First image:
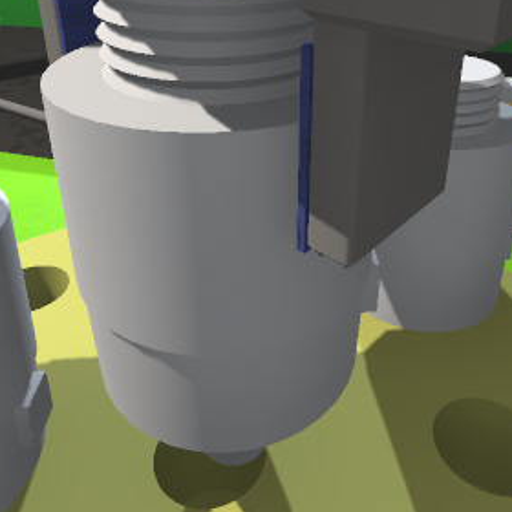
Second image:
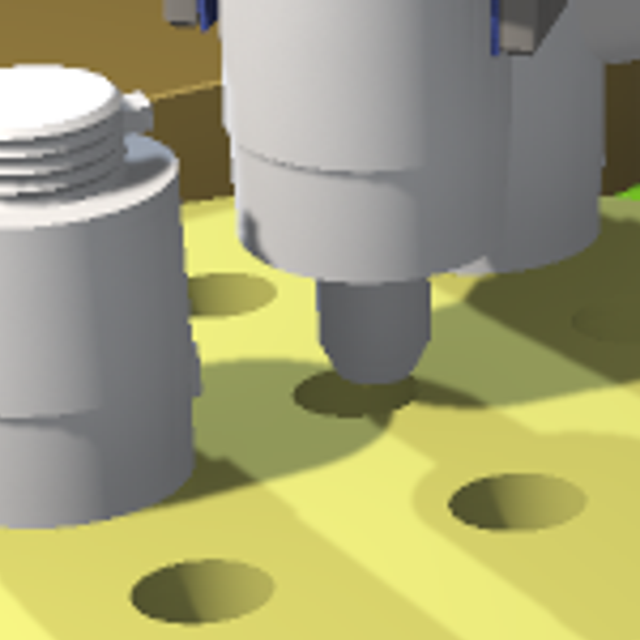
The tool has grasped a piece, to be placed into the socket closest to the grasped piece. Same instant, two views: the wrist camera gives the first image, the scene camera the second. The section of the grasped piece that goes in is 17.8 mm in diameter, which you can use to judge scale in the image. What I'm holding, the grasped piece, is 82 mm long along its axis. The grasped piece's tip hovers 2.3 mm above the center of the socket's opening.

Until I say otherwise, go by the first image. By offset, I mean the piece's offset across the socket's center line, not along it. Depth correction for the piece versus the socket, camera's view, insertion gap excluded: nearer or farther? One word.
nearer
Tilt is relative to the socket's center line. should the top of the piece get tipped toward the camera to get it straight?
no
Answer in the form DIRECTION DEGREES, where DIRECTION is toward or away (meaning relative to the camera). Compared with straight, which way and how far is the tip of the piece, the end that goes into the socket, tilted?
away 3
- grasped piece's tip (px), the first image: (234, 432)
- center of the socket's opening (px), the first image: (210, 452)
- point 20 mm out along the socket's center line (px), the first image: (204, 367)
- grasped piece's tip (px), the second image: (375, 367)
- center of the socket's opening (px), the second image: (357, 391)
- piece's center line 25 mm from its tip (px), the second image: (371, 220)
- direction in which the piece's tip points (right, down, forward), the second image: [0.00, 0.85, 0.52]
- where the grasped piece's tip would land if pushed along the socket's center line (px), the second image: (375, 380)
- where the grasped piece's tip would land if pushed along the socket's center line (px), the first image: (235, 441)
